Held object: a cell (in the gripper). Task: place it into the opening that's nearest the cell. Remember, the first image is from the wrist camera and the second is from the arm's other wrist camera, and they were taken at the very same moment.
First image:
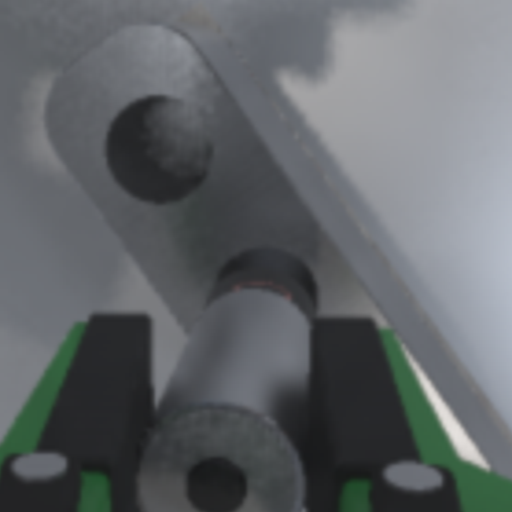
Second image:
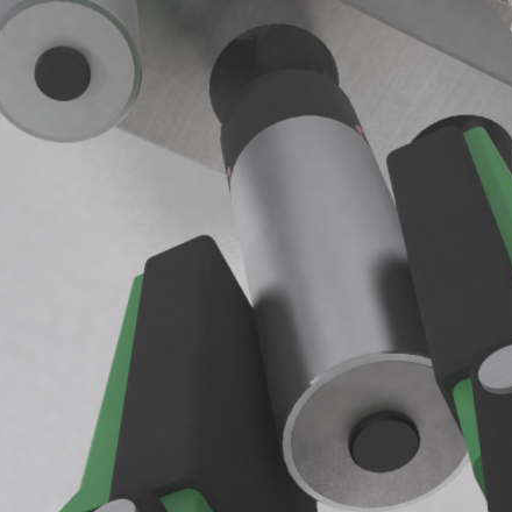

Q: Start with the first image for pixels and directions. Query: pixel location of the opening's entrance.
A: (265, 299)
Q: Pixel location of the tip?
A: (259, 322)
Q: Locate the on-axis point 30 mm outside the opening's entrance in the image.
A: (252, 346)
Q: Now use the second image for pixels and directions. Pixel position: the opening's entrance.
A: (274, 87)
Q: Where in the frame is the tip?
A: (288, 133)
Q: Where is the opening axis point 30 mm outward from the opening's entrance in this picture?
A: (303, 182)
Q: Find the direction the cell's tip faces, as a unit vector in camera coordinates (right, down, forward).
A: [-0.10, -0.55, 0.83]
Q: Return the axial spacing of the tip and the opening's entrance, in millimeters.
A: 16
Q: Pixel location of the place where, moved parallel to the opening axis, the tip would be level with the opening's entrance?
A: (274, 87)
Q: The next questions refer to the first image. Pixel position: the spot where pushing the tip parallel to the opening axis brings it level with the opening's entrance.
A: (265, 299)
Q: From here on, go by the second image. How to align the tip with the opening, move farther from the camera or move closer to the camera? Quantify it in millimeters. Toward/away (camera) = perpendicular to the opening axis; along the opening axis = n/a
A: 0 mm
